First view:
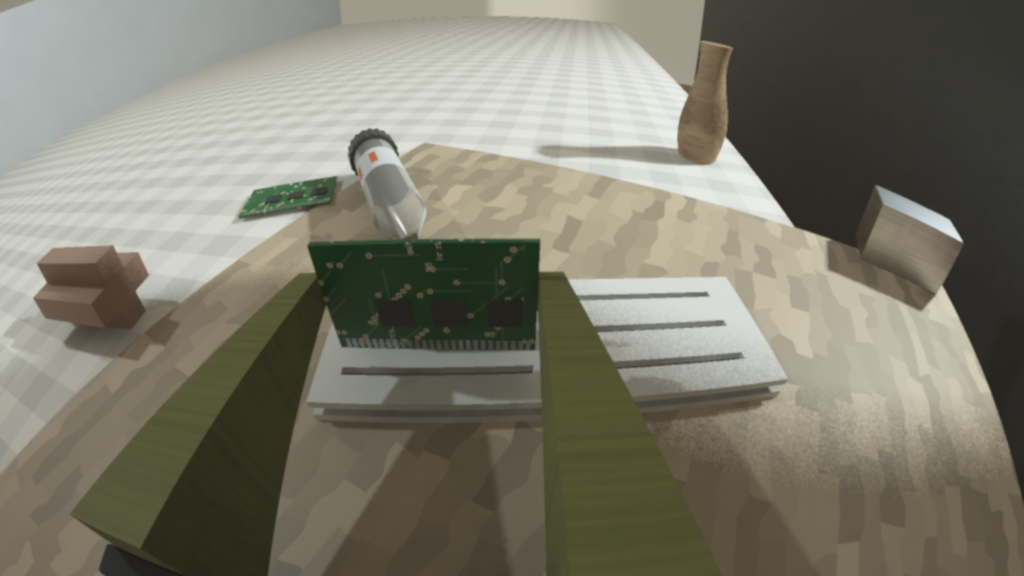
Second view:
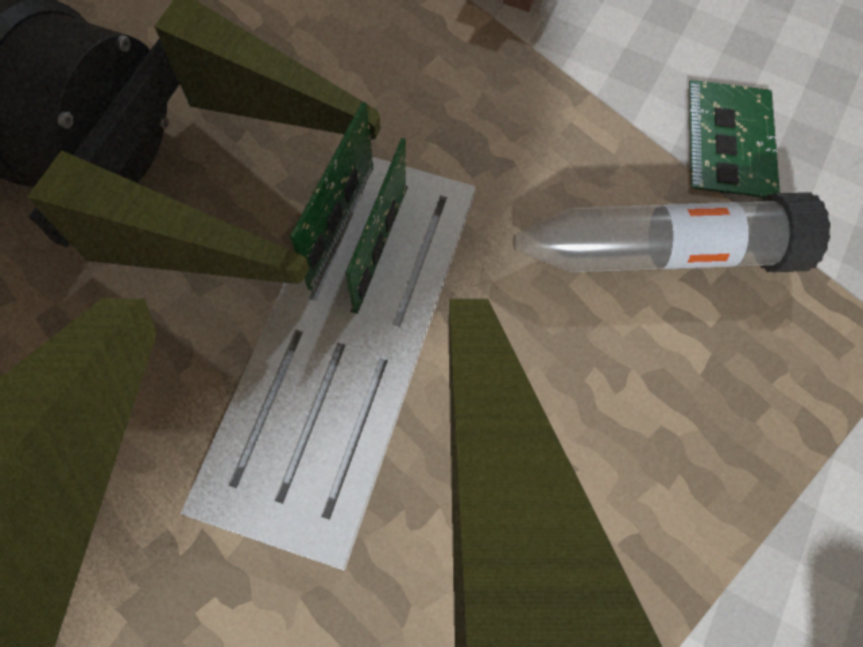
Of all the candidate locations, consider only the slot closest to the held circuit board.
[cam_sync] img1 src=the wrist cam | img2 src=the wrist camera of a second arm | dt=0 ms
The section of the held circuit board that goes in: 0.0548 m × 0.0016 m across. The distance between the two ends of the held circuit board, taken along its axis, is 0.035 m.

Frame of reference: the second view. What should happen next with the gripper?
Turn the held circuit board 3° anticlockwise, as seen from its top. Move the held circuit board 1 mm to the left and 2 mm away from the viewer. Then push it straight in.
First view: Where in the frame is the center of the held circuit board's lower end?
(435, 348)
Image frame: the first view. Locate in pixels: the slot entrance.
(435, 371)
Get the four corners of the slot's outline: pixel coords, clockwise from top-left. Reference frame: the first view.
(342, 367), (533, 365), (534, 373), (340, 374)
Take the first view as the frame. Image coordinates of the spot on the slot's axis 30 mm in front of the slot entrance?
(422, 288)
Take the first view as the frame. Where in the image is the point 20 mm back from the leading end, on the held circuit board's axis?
(425, 292)
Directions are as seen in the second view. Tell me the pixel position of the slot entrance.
(340, 234)
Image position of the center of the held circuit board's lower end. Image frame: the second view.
(342, 226)
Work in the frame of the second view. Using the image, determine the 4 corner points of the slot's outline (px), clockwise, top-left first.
(362, 172), (369, 174), (316, 301), (308, 299)
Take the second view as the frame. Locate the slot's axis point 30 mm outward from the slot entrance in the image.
(331, 188)
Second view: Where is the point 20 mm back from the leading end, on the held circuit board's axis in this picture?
(335, 194)
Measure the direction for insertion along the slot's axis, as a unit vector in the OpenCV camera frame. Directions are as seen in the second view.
[-0.03, 0.38, 0.92]
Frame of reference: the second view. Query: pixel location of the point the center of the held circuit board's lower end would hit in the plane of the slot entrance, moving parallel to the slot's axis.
(344, 237)
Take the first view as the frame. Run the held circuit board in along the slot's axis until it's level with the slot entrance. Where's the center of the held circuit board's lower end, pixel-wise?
(438, 366)
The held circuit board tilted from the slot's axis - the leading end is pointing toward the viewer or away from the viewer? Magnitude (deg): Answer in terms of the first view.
1° away
